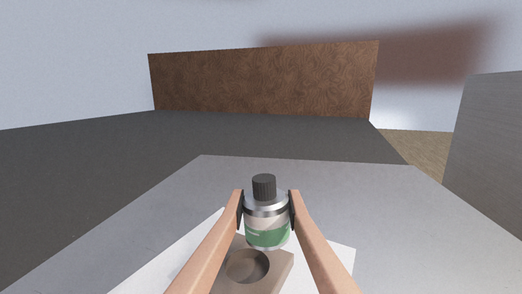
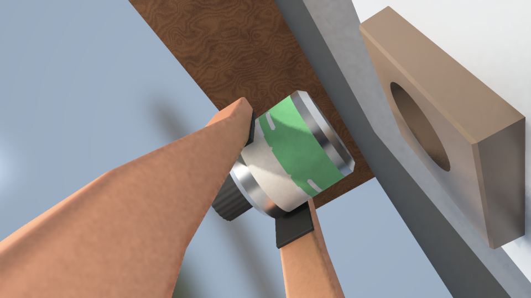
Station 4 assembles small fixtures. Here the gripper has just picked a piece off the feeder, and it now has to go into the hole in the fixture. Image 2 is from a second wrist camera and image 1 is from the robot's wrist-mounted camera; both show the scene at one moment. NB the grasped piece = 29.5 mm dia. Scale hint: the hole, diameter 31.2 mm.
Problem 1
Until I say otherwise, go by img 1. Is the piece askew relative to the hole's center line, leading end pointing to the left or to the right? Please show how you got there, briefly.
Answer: Leading end at (267, 237)
30 mm back along its center line: (265, 196)
If it were straight, that would be at (268, 196)
The difference has a component of 3.0 px to the left
At about 1.6 px/mm, that's 3.0 / 1.6 = 1.9 mm
Its back end leans asin(1.9 / 30) = 4° that way, so its leading end points to the right
Final answer: Right
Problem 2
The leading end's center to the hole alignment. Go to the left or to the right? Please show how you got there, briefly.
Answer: Leading end at (267, 237), hole at (247, 264)
Gap along the axis ≈ 22.1 mm
Pushed straight in, it lands at (267, 264)
Its miss has a component of 20.5 px to the right
Scale that way ≈ 1.45 px/mm
Offset = 20.5 / 1.45 = 14.1 mm
Final answer: Left
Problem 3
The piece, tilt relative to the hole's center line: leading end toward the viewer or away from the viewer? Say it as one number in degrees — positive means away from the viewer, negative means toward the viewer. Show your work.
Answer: If it were straight, the piece would be seen about 52° from end-on
It's seen about 52° from end-on
Its back end leans 52 - 52 = 0°
Final answer: 0
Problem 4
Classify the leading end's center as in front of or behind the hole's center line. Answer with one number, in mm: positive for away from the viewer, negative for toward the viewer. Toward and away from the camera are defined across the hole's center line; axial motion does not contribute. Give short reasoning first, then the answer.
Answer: Img 1: leading end at (267, 237), hole at (247, 264)
Img 2: leading end at (330, 126), hole at (418, 126)
Let g be the gap along the axis, d the offset away from img 1's camera, and s the offset to the right in img 1
s ≈ 14.1 mm
In img 1 it looks 14.8 mm out along the axis: 0.72 g + 0.69 d - 0.04 s = 14.8
In img 2 it looks 20.6 mm out along the axis: 0.98 g + 0.17 d - 0.07 s = 20.6
Solving: g = 22.2 mm, d = -0.9 mm
Final answer: -0.9
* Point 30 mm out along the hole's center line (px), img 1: (246, 226)
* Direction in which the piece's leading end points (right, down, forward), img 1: [0.06, 0.96, 0.26]
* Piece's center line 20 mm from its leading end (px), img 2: (276, 163)
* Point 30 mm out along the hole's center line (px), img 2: (330, 175)
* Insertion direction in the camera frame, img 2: [0.84, -0.51, -0.19]
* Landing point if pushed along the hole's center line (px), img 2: (398, 86)
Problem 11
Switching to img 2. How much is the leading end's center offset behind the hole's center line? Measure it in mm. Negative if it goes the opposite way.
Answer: -5.6
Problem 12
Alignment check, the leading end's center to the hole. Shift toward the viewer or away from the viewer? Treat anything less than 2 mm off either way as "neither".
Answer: Away
